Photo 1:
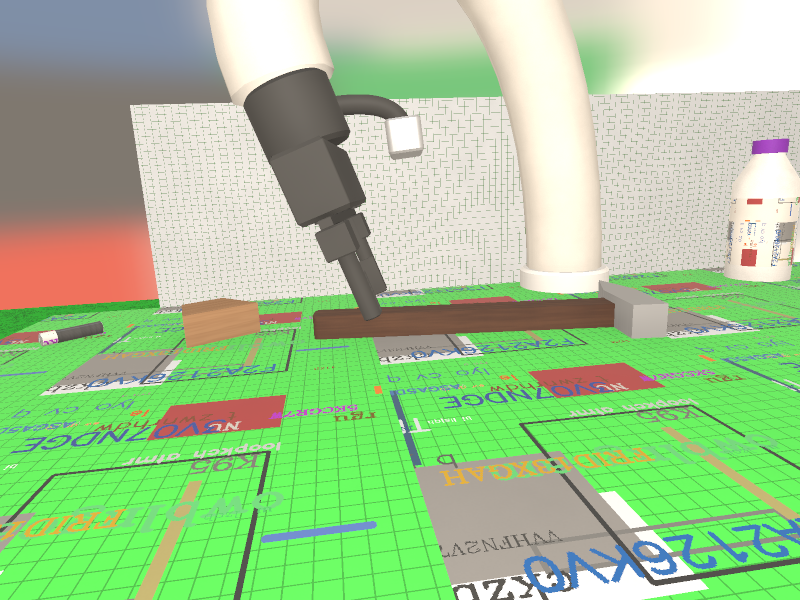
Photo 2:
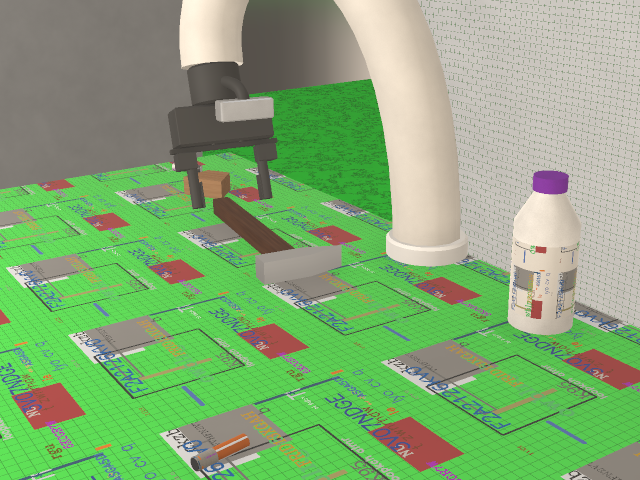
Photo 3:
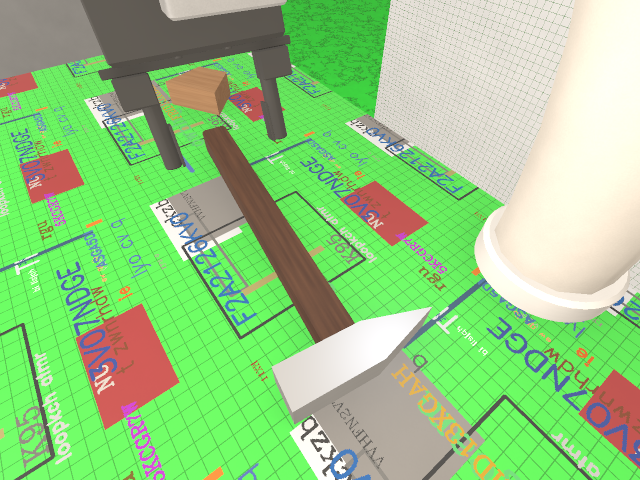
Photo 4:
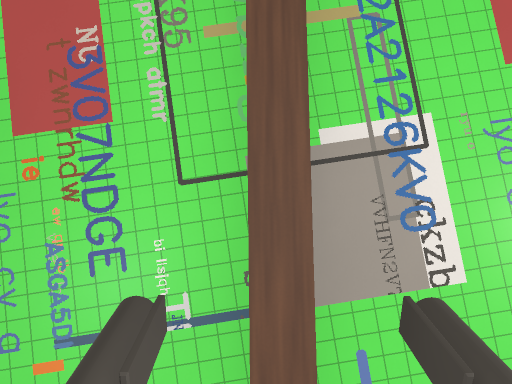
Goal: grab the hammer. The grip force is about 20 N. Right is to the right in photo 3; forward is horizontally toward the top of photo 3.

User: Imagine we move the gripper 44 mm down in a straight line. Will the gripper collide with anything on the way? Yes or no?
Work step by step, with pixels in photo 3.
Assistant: Path of the gripper's tip: (229, 151) to (238, 192)
Height above the table: 24 mm to -20 mm
After 22 mm, a finger hits the table at (272, 159).
Answer: Yes
